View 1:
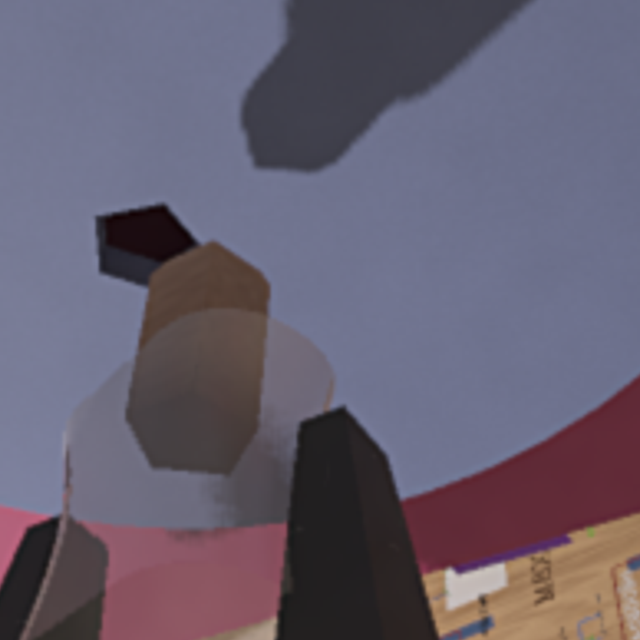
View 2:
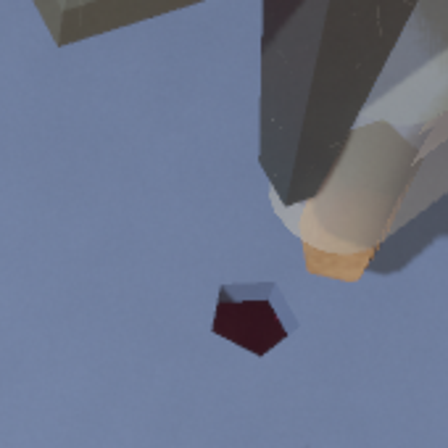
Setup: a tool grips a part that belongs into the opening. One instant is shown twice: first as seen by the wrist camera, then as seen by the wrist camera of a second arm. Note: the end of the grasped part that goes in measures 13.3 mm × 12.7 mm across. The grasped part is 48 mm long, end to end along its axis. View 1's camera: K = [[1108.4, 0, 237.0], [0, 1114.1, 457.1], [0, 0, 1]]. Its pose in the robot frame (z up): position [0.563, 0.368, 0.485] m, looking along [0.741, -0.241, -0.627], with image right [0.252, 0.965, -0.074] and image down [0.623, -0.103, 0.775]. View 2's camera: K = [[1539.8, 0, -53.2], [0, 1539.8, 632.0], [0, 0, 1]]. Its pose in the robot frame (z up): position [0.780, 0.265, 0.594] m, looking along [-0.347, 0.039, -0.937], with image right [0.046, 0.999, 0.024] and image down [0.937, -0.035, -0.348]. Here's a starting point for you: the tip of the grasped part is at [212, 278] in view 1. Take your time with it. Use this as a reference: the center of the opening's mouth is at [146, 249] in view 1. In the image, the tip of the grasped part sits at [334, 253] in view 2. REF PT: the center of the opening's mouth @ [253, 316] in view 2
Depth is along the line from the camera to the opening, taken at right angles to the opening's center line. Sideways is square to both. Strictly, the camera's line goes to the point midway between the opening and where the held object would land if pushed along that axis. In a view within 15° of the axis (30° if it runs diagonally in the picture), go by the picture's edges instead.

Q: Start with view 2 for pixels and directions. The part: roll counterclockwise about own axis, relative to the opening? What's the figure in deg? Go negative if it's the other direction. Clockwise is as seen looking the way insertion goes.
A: 17
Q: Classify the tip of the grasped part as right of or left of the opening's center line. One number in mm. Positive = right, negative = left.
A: 7.9
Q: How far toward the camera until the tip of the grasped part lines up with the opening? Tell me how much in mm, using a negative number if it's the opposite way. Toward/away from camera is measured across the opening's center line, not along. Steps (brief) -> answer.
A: View 2: tip at [334, 253], opening at [253, 316]
View 1: tip at [212, 278], opening at [146, 249]
Let g be the gap along the axis, d the offset away from view 2's camera, and s the offset to the right in view 2
s ≈ 7.9 mm
In view 2 it looks 13.0 mm out along the axis: 0.56 g + 0.83 d - 0.02 s = 13.0
In view 1 it looks 1.7 mm out along the axis: 0.66 g - 0.75 d = 1.7
Solving: g = 11.7 mm, d = 8.0 mm
So: 8.0
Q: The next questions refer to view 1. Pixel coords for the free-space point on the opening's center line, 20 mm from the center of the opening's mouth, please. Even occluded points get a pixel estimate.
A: [124, 365]
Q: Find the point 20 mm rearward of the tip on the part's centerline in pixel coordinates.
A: [194, 410]
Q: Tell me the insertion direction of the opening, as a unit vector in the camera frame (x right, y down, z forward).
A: [0.07, -0.78, 0.63]
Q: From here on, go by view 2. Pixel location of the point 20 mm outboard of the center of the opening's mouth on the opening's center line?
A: [281, 244]
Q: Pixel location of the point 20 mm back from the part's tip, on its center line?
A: [369, 173]
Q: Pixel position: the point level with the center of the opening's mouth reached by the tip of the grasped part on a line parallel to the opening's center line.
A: [315, 294]
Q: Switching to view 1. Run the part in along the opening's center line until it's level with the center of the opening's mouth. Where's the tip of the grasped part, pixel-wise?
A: [221, 212]
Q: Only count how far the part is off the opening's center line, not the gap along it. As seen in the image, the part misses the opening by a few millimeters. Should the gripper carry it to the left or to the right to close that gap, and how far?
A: To the left, 8.3 mm
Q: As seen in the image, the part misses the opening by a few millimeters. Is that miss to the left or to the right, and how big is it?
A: To the right, 8.3 mm
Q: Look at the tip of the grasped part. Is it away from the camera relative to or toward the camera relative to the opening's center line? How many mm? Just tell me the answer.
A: toward, 7.7 mm
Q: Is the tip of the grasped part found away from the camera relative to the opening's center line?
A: no
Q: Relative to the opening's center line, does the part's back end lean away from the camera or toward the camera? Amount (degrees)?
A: 0°
